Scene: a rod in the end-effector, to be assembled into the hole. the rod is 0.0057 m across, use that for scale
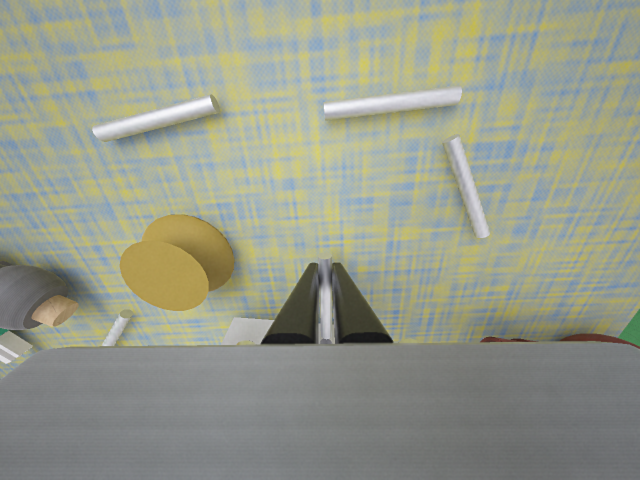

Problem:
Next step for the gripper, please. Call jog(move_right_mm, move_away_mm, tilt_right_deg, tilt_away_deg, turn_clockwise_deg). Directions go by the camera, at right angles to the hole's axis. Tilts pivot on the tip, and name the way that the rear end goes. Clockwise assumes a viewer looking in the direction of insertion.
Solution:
jog(0.4, -0.4, 7, 1, 0)
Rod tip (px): [326, 334]
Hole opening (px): [325, 343]
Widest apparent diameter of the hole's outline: 13 px
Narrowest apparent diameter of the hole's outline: 11 px
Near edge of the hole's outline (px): [325, 349]
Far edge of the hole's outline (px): [326, 338]
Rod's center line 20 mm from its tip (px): [325, 303]
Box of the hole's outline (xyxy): [319, 338, 332, 349]
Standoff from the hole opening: 6 mm
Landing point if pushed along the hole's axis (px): [325, 342]
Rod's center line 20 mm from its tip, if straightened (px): [331, 303]
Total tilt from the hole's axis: 7°
